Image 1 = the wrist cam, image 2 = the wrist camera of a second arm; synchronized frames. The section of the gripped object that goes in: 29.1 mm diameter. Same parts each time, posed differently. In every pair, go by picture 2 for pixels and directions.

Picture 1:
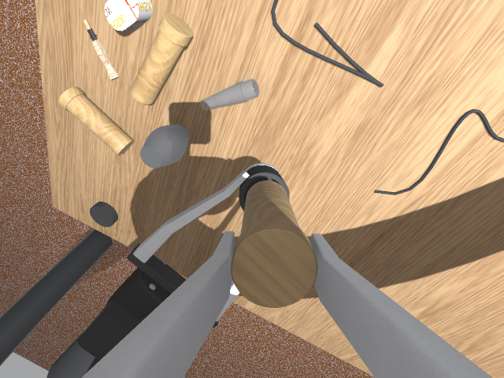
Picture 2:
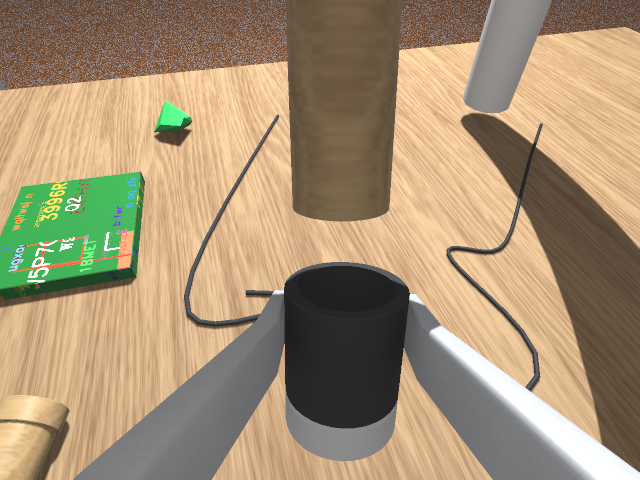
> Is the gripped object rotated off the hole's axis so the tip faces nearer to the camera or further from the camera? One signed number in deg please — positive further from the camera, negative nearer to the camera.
2

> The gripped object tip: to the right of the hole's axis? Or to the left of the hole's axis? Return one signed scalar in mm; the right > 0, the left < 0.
-3

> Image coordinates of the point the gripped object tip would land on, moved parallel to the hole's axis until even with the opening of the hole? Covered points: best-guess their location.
x=337, y=281

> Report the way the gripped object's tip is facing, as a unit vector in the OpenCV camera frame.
[0.01, 0.93, 0.37]

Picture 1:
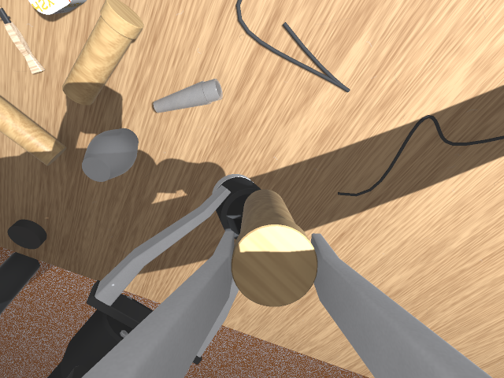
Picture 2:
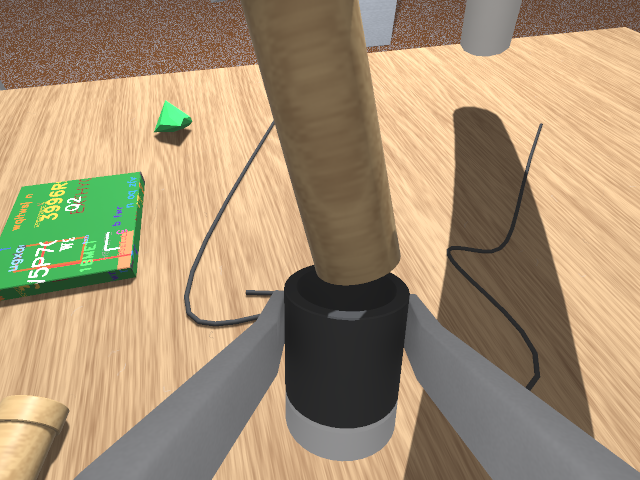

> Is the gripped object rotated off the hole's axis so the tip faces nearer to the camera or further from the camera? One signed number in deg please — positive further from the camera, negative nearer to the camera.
7

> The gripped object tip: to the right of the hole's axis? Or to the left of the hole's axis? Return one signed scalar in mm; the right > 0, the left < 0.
3

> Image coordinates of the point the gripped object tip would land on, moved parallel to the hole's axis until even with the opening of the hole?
x=356, y=272

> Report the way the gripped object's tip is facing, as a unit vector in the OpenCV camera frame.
[0.23, 0.88, 0.42]

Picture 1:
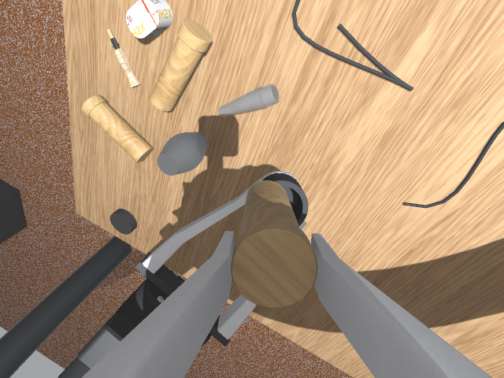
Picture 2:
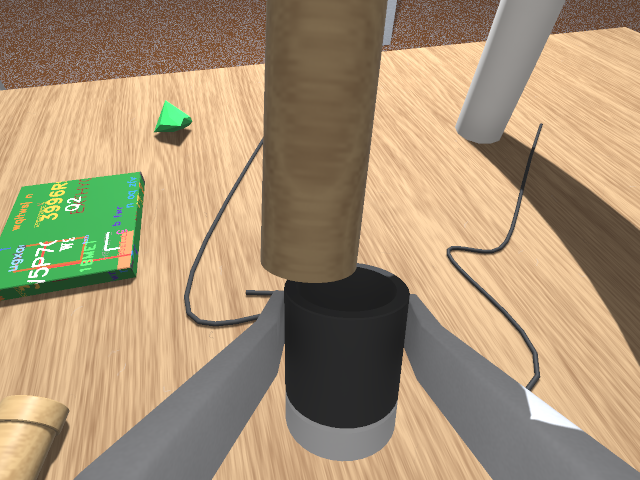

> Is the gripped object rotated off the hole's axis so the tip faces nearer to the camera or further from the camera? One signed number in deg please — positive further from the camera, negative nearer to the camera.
0

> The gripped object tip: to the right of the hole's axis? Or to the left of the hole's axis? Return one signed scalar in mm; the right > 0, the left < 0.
-12

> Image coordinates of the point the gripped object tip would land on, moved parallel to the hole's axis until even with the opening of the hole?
x=308, y=287

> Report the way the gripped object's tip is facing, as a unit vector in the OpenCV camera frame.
[-0.07, 0.94, 0.34]

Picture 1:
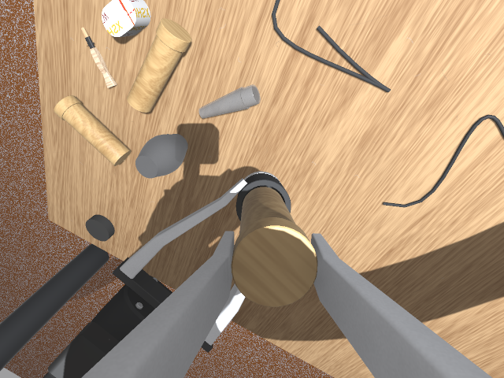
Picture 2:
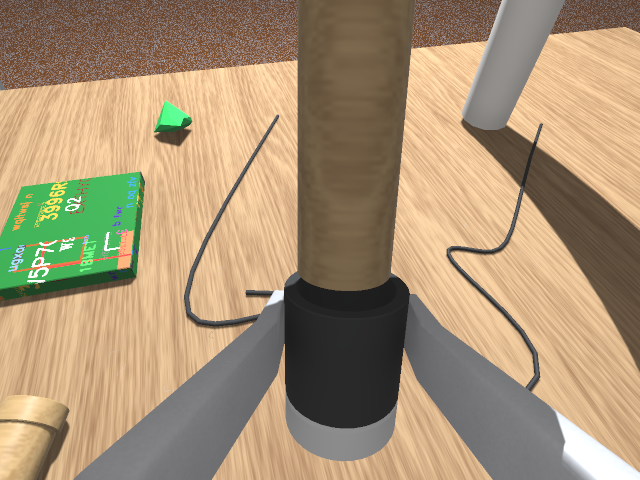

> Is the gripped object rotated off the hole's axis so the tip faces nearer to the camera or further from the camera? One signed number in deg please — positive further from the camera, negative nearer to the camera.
0

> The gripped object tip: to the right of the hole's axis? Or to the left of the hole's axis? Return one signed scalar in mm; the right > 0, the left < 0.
-1

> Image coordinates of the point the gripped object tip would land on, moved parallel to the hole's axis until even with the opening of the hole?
x=342, y=285

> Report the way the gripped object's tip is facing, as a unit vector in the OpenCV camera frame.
[-0.02, 0.94, 0.34]

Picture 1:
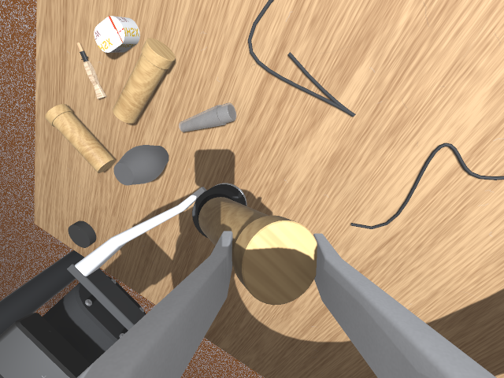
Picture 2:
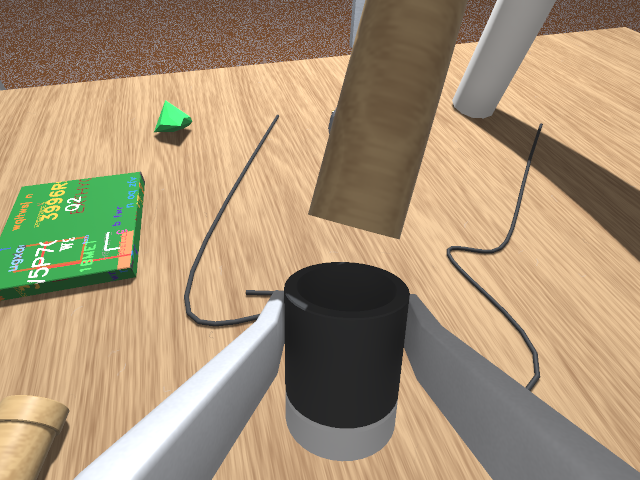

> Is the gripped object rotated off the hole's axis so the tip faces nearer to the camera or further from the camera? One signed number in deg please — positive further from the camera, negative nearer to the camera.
-17

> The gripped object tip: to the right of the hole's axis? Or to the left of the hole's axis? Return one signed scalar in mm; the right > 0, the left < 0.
1

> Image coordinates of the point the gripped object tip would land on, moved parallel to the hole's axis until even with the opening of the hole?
x=350, y=281

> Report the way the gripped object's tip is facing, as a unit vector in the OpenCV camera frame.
[-0.26, 0.96, 0.07]
